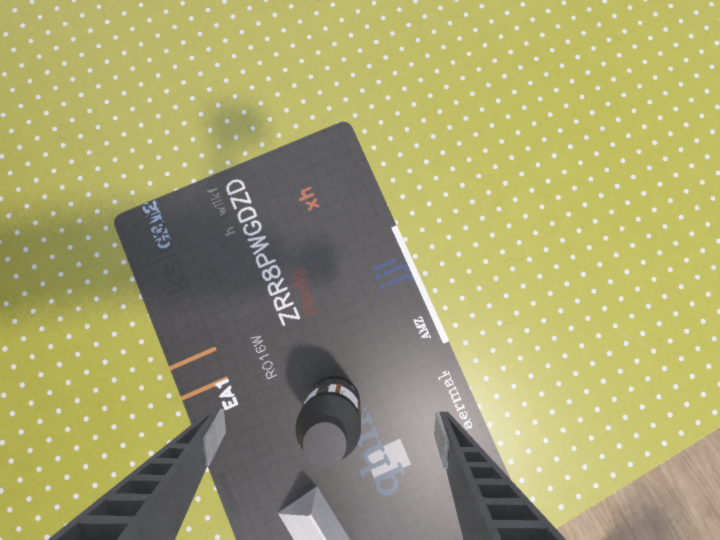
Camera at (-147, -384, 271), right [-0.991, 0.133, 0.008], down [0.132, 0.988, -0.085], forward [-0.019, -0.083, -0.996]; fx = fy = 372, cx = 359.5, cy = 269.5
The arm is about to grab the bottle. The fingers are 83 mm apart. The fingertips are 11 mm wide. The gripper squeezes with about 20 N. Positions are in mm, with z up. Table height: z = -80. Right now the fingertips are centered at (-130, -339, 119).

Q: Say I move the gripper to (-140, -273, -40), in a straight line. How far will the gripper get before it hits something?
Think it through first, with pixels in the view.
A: Path of the gripper's tip: (330, 421) to (366, 439)
Height above the table: 199 mm to 40 mm
After 129 mm, a finger hits the bottle at (301, 438).
Answer: About 129 mm
